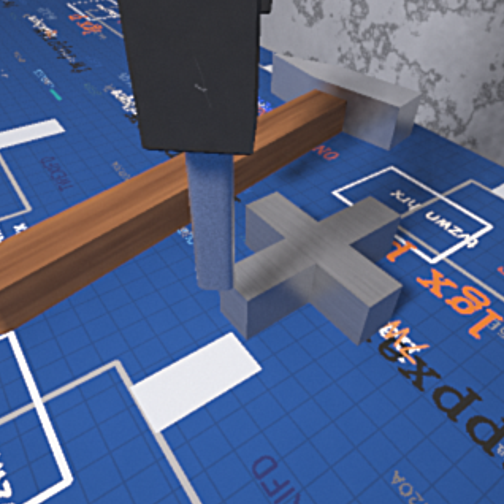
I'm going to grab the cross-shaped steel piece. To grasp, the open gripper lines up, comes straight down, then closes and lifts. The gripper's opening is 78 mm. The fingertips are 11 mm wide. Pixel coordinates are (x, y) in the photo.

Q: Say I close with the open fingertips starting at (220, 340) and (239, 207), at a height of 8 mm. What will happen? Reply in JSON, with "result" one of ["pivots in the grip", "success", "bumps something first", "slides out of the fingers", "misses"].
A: {"result": "slides out of the fingers"}
